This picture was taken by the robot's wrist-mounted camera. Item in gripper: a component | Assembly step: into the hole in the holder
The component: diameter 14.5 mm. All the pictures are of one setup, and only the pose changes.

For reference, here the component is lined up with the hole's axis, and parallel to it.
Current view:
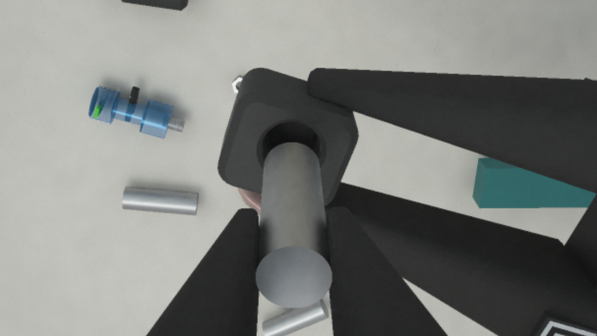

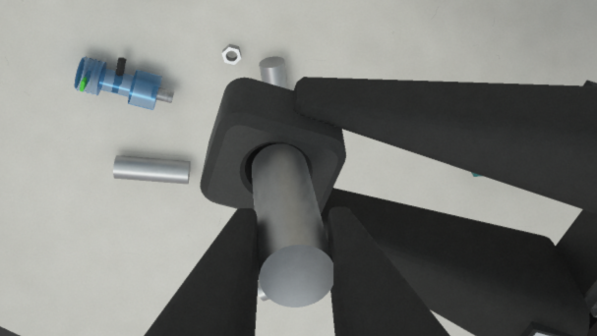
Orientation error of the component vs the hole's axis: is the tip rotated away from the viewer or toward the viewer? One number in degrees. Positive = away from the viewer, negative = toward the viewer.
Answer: 8
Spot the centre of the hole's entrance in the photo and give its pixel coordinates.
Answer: (276,172)

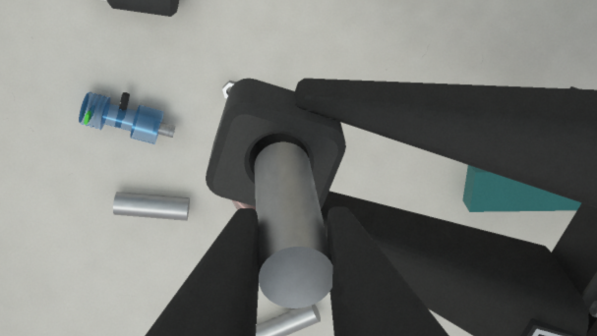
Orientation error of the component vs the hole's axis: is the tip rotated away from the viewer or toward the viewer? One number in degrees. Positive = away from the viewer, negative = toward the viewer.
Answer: 0
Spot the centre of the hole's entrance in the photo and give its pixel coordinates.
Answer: (279,162)

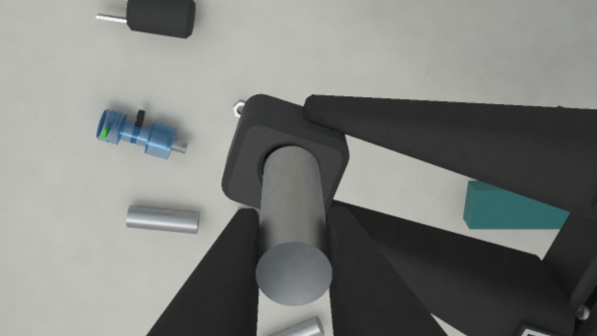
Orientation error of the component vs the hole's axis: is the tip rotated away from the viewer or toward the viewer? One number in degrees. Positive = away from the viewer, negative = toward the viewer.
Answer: 0
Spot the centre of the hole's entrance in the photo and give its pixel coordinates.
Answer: (288,170)

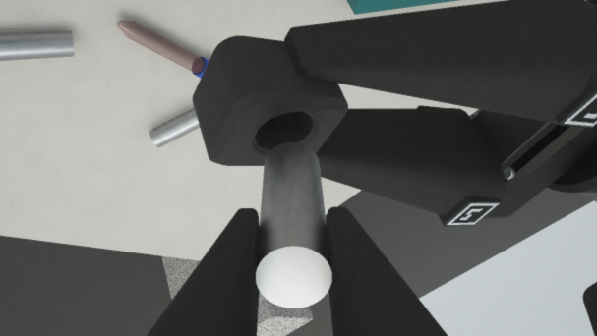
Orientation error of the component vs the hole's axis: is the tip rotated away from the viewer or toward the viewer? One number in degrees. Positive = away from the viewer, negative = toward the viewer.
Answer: 34
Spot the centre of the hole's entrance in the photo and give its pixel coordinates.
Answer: (285,134)

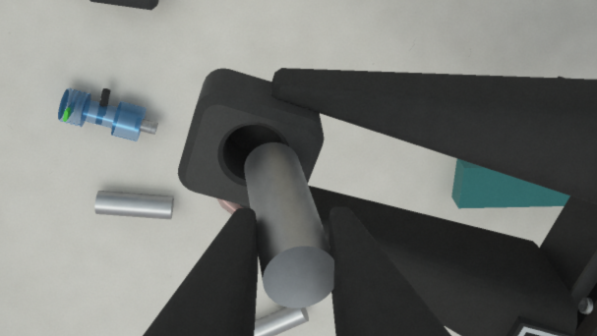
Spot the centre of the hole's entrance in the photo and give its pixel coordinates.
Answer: (254,155)

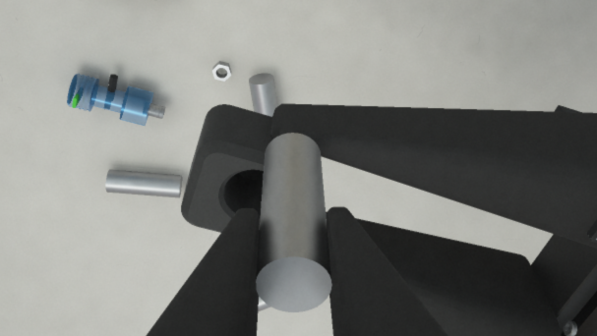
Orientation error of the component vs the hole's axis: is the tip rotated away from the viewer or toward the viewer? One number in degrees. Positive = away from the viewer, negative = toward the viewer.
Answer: 0
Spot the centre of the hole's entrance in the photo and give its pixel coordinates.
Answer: (253,197)
